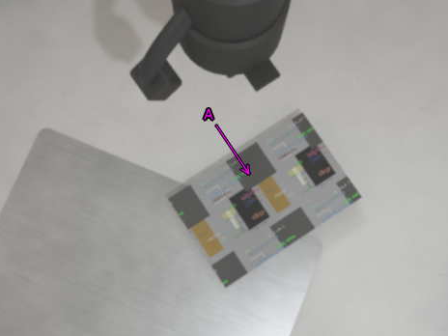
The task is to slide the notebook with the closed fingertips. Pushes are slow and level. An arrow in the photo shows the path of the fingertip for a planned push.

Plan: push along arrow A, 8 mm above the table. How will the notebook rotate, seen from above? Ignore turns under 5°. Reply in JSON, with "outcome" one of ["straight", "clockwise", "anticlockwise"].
{"outcome": "straight"}
